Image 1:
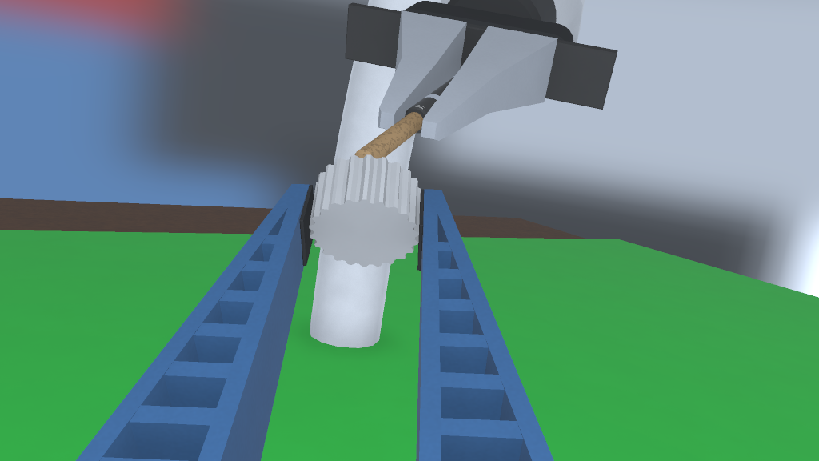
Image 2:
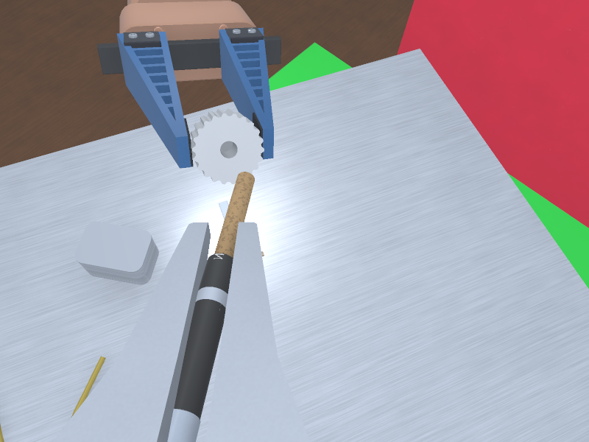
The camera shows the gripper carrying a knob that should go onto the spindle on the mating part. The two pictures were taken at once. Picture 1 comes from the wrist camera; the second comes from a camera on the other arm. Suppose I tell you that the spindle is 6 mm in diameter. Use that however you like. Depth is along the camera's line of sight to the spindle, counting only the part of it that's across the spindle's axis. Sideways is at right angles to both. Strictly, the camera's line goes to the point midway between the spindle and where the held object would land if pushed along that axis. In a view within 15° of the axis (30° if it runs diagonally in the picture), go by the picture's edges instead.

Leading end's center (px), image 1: (368, 191)
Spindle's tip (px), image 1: (362, 161)
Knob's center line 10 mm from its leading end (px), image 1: (365, 223)
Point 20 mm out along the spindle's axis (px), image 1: (326, 188)
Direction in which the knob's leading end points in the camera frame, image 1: [0.04, -0.79, 0.61]
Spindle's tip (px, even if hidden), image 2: (246, 177)
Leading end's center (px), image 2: (228, 149)
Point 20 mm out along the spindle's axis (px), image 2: (255, 142)
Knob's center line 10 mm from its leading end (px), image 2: (225, 144)
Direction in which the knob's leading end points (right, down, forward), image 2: [0.28, 0.34, -0.90]
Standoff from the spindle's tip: 15 mm
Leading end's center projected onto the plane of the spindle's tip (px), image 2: (220, 176)
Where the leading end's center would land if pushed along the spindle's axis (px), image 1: (393, 170)
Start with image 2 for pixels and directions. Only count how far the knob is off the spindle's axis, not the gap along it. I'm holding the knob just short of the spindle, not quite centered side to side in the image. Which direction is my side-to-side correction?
Rightward.
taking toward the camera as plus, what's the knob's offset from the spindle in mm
-3 mm
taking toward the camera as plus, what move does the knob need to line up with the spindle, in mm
+3 mm
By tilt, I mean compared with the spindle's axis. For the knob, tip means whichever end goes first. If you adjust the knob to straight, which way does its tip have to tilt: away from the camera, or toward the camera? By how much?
Away from the camera, 30 degrees
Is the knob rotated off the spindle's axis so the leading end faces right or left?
Right
